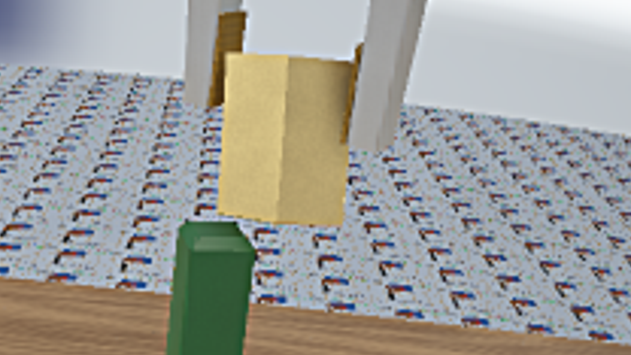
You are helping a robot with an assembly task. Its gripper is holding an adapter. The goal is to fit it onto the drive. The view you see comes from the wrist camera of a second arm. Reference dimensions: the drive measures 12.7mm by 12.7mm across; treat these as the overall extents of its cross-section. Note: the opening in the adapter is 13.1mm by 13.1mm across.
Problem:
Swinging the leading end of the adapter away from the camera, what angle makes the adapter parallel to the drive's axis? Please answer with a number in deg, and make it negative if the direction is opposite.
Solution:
11
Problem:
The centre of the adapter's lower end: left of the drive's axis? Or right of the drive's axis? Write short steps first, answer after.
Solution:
Leading end at (282, 216), drive at (217, 228)
Gap along the axis ≈ 2.6 mm
Pushed straight on, it lands at (280, 229)
Its miss has a component of 62.8 px right
Scale that way ≈ 5.27 px/mm
Offset = 62.8 / 5.27 = 11.9 mm
Answer: right
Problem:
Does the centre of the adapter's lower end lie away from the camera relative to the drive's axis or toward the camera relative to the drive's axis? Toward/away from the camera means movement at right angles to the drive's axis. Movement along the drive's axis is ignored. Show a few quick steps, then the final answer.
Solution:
Leading end at (282, 216), drive at (217, 228)
Gap along the axis ≈ 2.6 mm
Pushed straight on, it lands at (280, 229)
Its miss has a component of 7.3 px away from the camera
Scale that way ≈ 1.67 px/mm
Offset = 7.3 / 1.67 = 4.4 mm
Answer: away
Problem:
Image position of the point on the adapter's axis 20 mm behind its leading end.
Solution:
(289, 111)
